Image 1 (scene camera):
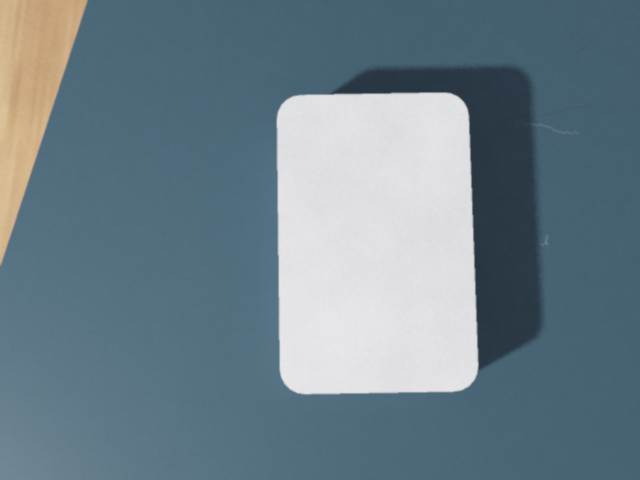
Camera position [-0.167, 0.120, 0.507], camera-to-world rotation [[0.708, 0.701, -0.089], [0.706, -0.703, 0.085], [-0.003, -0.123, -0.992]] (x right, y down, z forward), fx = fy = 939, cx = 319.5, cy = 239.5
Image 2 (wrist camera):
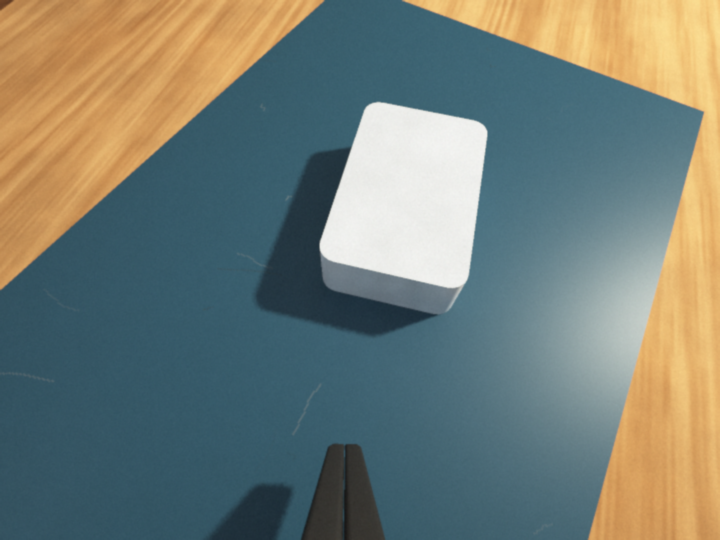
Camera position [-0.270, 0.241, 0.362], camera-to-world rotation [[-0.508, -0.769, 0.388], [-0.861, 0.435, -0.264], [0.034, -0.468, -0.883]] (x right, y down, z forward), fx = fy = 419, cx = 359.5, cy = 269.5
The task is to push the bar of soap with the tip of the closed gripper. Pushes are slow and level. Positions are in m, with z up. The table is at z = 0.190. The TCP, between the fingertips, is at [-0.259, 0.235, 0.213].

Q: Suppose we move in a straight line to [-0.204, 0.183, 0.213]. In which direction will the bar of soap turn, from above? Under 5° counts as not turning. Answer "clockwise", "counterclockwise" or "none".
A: none

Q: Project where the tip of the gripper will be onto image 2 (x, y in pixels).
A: [388, 253]
